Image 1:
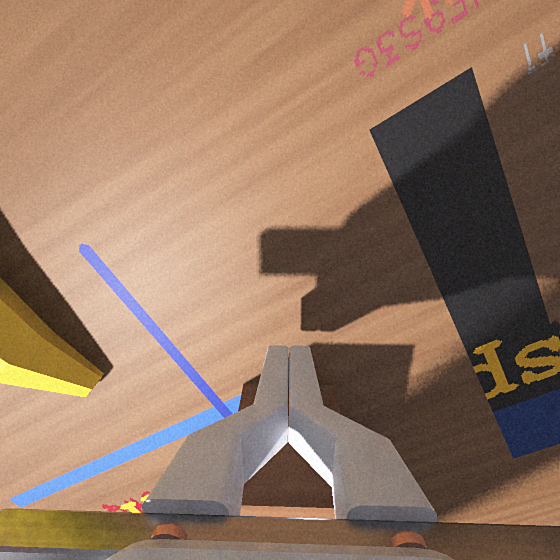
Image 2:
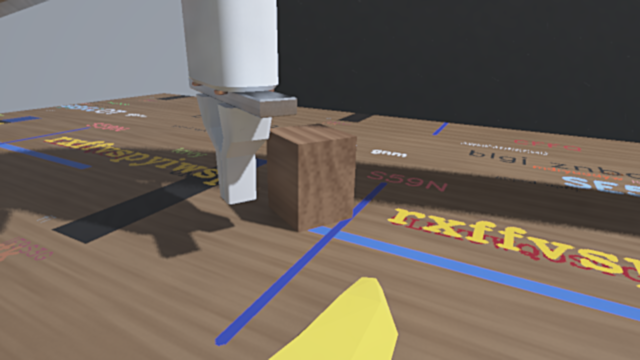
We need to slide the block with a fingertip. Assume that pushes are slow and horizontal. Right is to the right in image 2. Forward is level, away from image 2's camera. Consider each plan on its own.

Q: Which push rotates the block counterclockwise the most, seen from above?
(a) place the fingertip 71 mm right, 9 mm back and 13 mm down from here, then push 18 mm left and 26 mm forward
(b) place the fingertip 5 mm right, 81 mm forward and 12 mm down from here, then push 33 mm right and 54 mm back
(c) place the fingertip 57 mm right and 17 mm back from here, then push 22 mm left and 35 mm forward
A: (a)

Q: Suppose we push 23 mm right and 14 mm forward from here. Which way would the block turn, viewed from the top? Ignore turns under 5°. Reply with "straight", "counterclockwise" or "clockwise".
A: straight

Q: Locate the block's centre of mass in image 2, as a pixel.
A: [309, 174]

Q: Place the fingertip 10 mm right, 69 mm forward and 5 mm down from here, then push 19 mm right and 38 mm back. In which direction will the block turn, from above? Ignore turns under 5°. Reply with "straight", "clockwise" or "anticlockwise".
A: straight

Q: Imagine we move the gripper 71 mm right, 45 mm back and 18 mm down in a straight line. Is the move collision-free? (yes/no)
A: no

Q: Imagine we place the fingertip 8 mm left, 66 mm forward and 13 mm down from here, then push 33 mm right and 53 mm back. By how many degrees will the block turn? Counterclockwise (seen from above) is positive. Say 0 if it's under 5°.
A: 58

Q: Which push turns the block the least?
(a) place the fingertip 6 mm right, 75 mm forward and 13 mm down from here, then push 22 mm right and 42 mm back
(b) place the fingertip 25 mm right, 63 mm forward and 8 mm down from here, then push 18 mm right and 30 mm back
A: (a)
